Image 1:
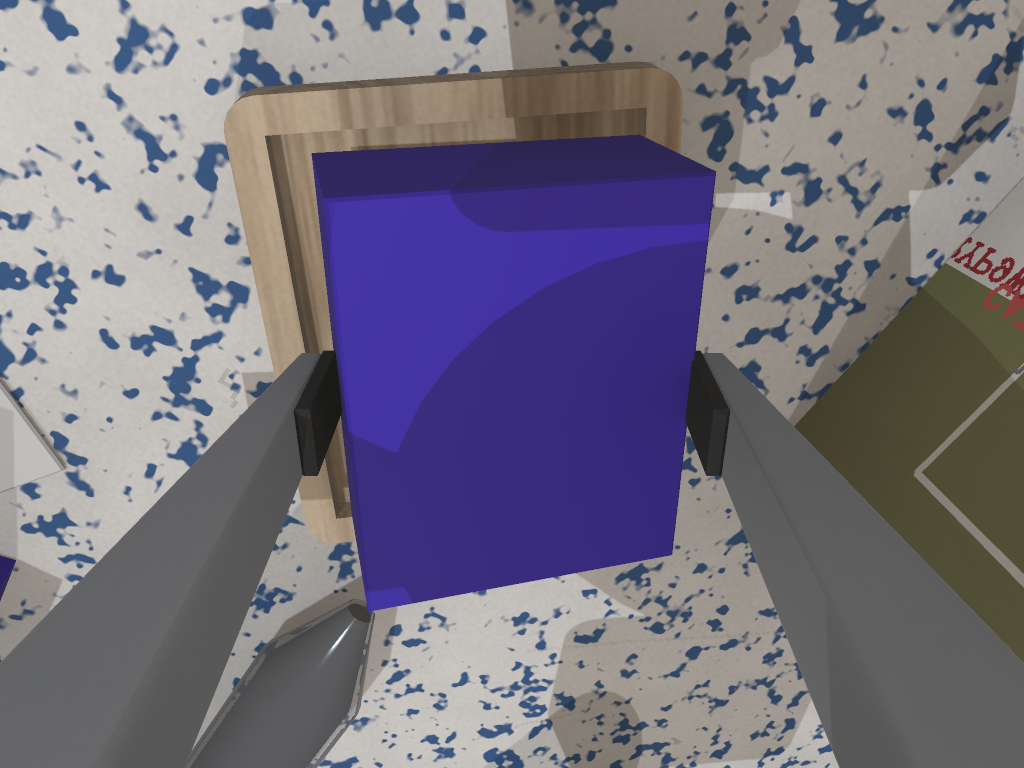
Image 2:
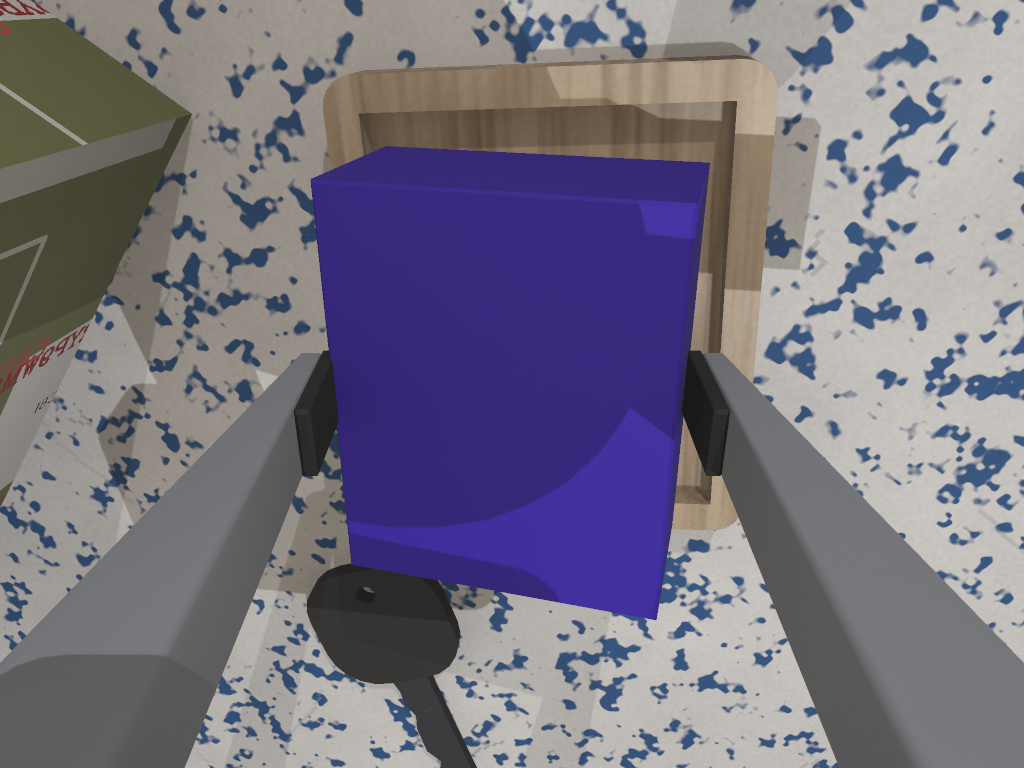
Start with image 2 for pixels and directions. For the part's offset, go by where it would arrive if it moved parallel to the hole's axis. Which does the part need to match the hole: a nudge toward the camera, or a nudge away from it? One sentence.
It needs a nudge toward the camera.
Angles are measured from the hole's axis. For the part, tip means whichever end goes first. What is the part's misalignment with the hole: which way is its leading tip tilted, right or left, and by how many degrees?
Right, 8 degrees
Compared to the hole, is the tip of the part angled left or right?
Right.
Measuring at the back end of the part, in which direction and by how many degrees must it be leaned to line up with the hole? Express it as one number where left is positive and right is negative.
-8°
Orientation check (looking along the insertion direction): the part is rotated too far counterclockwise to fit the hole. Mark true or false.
False
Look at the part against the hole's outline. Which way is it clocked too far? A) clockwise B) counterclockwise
A
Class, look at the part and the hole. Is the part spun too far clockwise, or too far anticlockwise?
clockwise
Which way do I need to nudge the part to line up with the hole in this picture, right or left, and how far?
Right, 1 mm
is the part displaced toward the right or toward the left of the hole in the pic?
toward the left
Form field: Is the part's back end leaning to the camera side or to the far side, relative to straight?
The back end leans 2° to the far side.
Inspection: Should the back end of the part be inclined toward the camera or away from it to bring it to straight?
The back end should be inclined 2° toward the camera.
